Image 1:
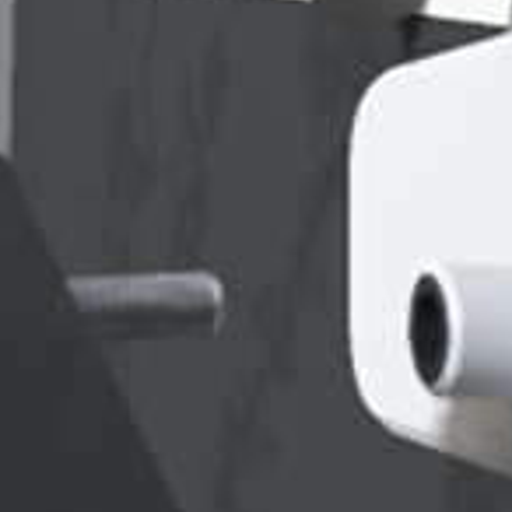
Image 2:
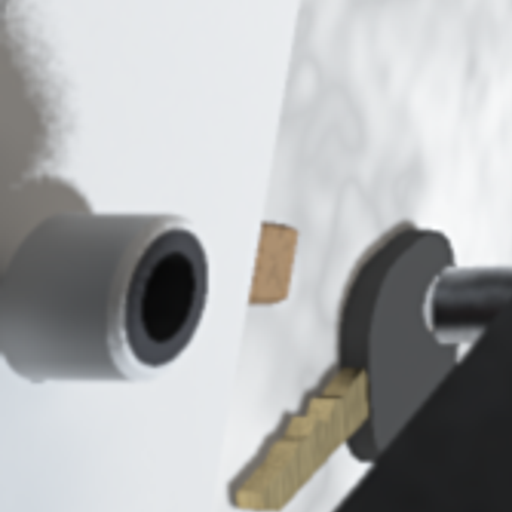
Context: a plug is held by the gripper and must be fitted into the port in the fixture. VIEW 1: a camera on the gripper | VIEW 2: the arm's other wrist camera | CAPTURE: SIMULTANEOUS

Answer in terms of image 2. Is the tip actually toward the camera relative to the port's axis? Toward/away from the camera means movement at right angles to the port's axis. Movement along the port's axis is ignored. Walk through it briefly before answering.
Image 2: tip at [437, 305], port at [168, 296]
Image 1: tip at [217, 303], port at [428, 328]
Let g be the gap along the axis, d the offset away from image 2's camera, and s the offset downward in image 2
s ≈ 0.2 mm
In image 2 it looks 12.4 mm out along the axis: 0.86 g + 0.51 d = 12.4
In image 1 it looks -1.0 mm across the axis (down is positive): -1.0 d + 0.03 s = -1.0
Solving: g = 13.8 mm, d = 1.0 mm
Answer: no

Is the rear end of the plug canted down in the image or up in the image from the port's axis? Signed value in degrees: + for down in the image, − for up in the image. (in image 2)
-2
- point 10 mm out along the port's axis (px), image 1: [276, 321]
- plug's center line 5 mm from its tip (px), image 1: [140, 306]
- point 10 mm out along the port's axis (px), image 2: [358, 299]
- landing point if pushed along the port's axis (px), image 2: [178, 300]
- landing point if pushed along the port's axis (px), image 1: [429, 313]

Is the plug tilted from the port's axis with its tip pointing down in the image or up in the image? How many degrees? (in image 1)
up, 5°
